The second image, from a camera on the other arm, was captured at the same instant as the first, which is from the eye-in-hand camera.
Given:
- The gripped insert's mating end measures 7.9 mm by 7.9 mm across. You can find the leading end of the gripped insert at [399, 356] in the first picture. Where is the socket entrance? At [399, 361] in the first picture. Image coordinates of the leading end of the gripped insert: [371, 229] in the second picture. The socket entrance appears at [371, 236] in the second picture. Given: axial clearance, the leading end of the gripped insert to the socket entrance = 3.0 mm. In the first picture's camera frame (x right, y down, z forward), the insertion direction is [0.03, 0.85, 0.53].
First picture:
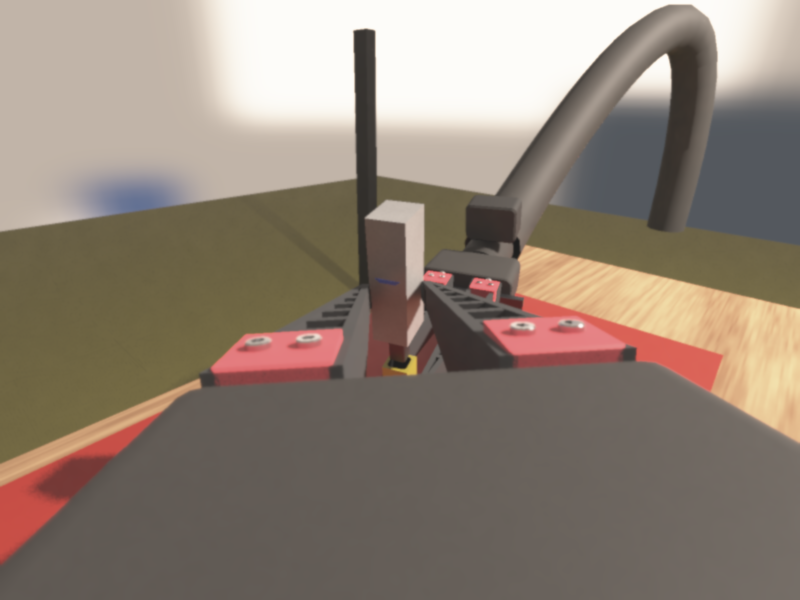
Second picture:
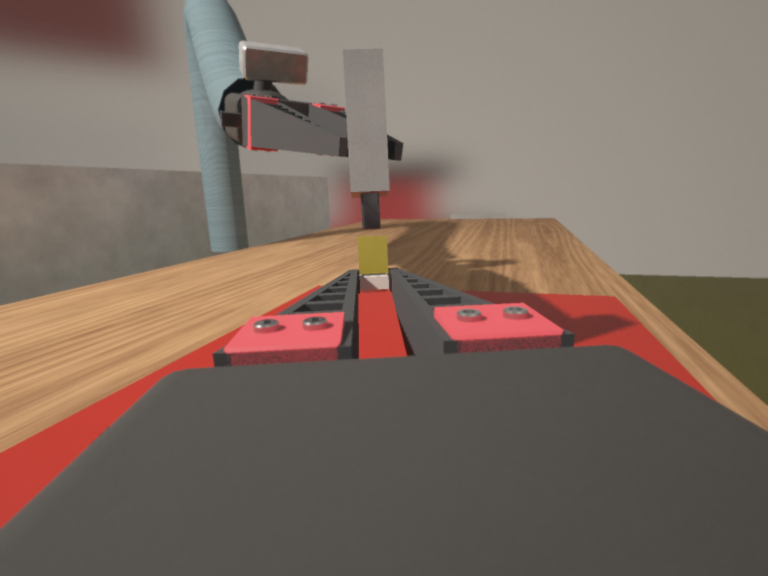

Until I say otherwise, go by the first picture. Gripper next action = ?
It's lined up and straight, so guide it straight in.
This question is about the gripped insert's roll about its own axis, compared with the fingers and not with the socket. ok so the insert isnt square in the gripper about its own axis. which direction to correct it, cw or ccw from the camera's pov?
ccw
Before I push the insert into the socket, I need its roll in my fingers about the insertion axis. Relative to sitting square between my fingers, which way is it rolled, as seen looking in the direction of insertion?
Clockwise
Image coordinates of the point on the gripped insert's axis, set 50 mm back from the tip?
[396, 258]
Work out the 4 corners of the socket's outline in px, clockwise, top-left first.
[394, 353], [411, 357], [405, 370], [386, 365]
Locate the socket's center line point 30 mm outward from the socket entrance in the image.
[397, 307]
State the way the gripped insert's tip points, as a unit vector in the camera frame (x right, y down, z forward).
[0.02, 0.85, 0.53]
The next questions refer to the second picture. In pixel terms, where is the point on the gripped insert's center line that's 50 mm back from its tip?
[365, 109]
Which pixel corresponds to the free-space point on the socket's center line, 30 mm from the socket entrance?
[368, 165]
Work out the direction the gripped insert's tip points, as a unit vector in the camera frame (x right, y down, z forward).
[0.05, 0.99, 0.10]
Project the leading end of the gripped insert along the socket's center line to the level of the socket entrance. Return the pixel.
[371, 236]
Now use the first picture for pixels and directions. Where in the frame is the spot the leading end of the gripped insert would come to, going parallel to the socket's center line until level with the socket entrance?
[399, 361]
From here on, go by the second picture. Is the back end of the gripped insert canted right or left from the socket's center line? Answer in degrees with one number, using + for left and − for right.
0
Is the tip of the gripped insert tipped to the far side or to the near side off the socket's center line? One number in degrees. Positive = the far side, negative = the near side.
0
